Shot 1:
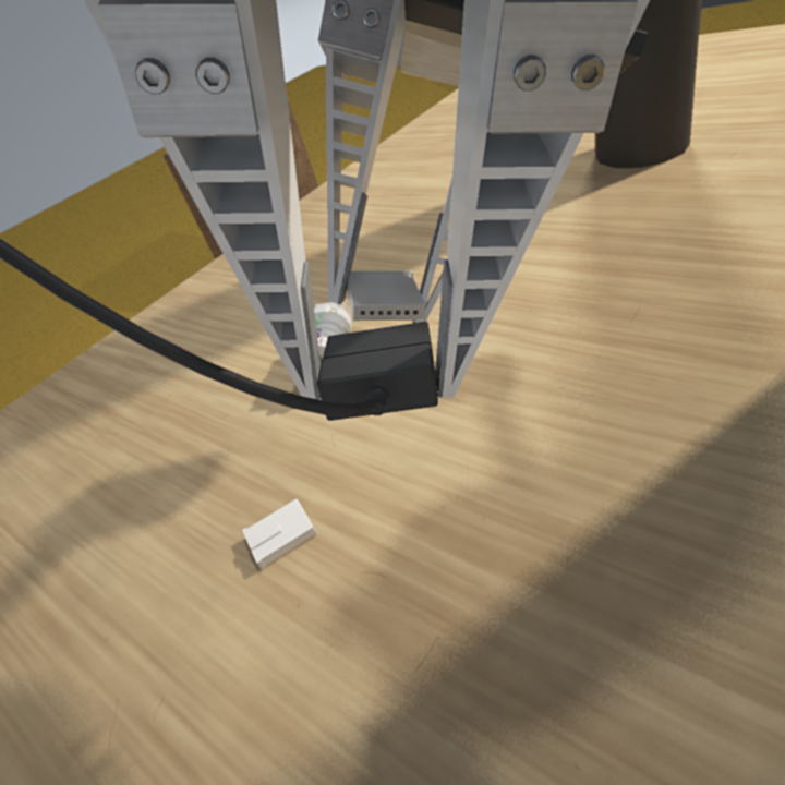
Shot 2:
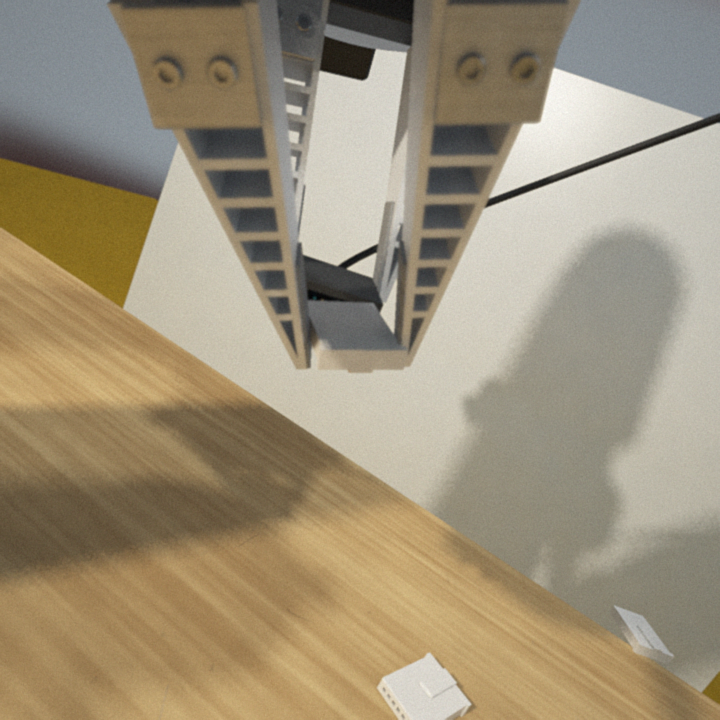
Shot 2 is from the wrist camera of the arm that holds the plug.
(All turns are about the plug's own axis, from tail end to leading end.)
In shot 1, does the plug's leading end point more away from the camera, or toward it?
toward
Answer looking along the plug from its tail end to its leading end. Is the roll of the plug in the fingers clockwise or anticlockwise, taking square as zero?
clockwise
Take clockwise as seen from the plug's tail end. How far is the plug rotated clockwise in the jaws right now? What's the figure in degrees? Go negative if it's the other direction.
+10
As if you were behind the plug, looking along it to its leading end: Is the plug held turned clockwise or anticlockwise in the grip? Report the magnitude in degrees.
10° clockwise
